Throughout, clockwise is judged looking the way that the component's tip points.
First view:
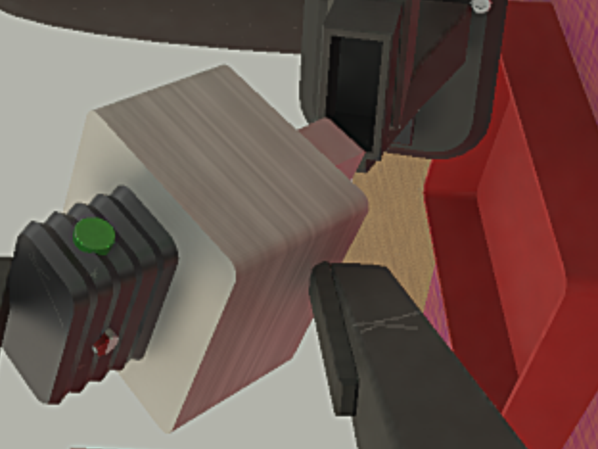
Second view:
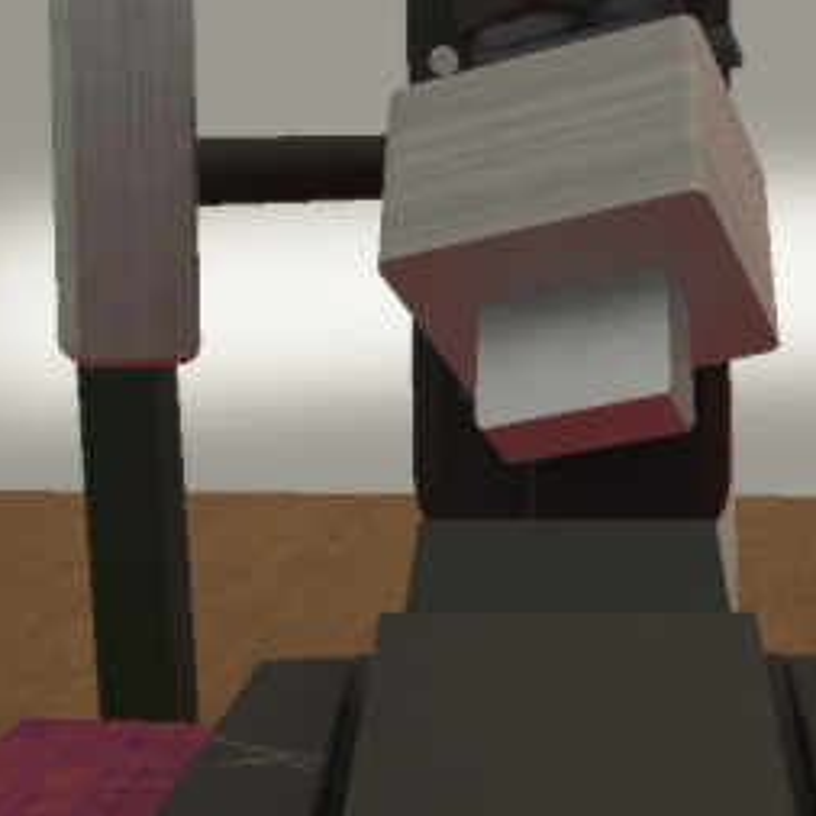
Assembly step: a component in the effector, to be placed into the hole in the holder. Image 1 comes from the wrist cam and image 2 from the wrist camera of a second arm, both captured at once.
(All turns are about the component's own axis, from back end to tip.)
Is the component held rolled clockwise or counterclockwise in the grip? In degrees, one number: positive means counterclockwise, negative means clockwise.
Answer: -20
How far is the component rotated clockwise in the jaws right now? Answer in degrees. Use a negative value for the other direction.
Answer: +20
